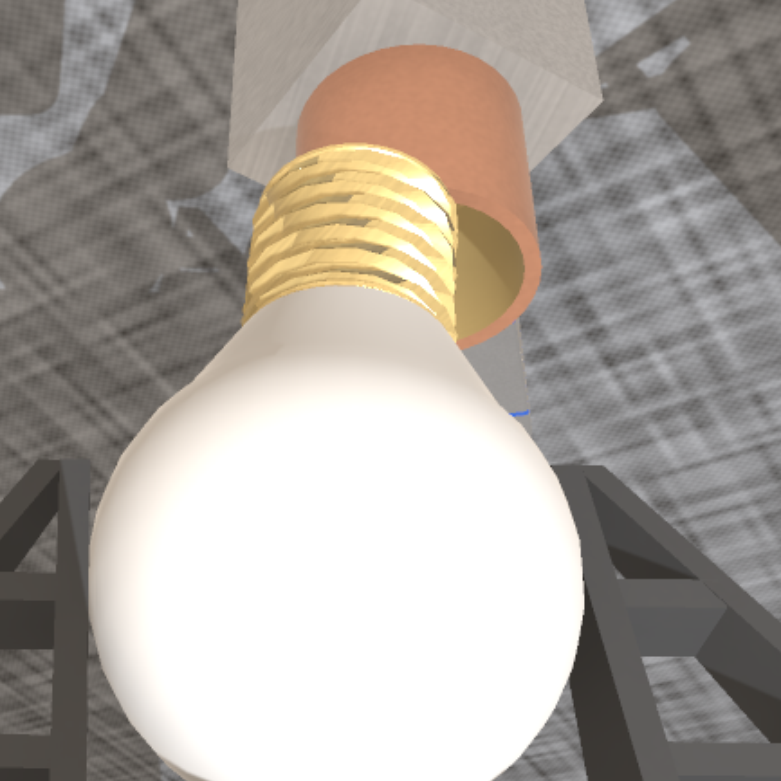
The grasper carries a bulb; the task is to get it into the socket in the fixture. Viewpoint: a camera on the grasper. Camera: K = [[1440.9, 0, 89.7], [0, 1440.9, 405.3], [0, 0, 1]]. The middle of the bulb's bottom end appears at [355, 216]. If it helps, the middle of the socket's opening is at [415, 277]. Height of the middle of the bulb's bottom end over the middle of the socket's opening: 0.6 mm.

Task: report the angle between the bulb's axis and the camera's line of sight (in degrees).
42°
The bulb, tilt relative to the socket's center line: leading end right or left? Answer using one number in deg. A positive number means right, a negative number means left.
+3
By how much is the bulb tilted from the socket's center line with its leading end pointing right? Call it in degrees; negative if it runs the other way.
+3
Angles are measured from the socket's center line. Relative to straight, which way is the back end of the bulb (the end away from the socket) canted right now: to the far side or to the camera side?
Camera side
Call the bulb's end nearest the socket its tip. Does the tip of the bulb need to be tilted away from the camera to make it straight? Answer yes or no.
no
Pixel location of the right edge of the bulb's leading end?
[448, 214]
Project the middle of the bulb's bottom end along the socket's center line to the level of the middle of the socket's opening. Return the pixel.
[354, 210]
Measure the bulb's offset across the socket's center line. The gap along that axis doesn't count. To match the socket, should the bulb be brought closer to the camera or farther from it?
Farther
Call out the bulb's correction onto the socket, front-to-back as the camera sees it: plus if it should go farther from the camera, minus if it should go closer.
+8.5 mm
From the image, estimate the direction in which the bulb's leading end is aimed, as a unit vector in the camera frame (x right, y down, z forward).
[0.17, -0.75, 0.64]
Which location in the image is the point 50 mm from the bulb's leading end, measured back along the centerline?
[316, 754]
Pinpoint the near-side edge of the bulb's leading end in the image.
[351, 144]
